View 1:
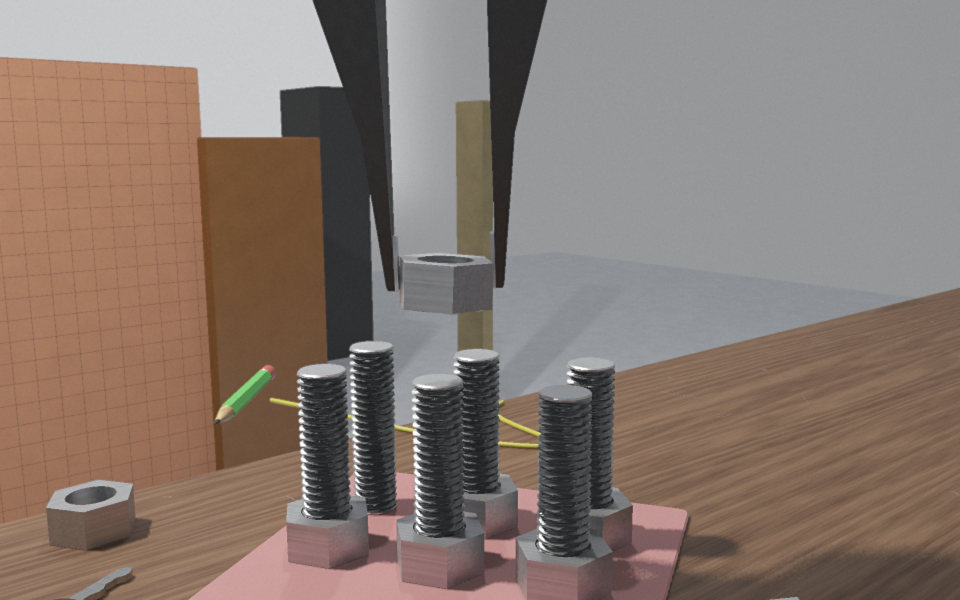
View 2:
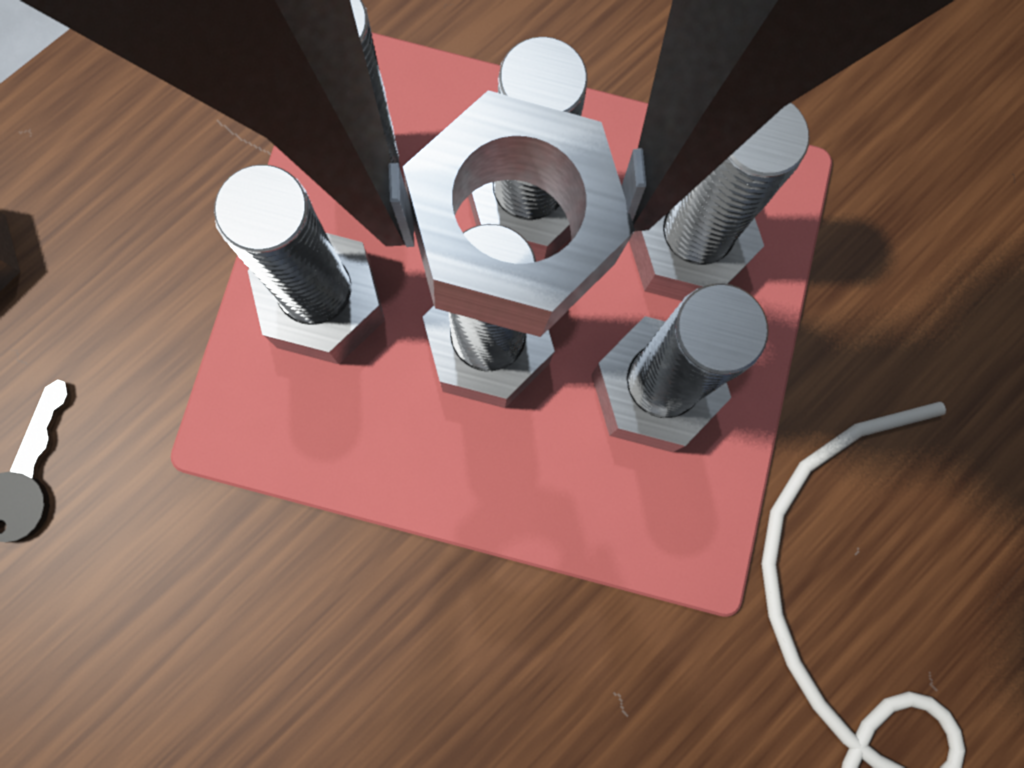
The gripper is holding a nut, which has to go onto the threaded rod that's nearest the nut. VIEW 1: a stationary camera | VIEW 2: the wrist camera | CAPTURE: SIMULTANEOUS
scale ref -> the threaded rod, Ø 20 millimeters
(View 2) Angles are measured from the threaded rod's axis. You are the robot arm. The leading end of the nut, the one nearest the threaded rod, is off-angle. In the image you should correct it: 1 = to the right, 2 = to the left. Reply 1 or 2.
1
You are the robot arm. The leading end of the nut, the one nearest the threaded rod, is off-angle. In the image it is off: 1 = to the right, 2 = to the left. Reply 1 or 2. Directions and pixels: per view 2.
2
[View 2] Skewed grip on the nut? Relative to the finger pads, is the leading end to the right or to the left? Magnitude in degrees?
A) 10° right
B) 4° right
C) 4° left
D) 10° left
C
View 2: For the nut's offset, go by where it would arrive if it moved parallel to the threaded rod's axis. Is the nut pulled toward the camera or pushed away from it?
pulled
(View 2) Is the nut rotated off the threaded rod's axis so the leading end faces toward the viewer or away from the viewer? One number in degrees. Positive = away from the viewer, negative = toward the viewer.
0
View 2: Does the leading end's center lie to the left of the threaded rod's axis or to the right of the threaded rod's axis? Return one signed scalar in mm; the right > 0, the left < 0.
4
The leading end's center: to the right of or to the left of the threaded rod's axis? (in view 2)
Right
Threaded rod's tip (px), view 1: (437, 380)
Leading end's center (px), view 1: (444, 305)
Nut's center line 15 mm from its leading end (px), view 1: (445, 264)
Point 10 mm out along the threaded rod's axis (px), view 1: (437, 354)
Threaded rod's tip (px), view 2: (490, 266)
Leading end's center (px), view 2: (511, 236)
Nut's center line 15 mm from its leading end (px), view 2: (518, 203)
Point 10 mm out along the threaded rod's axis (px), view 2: (491, 251)
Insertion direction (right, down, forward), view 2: [-0.03, 0.18, 0.98]
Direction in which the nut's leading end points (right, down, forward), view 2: [-0.07, 0.18, 0.98]
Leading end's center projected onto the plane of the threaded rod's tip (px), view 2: (506, 286)
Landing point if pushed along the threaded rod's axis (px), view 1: (445, 383)
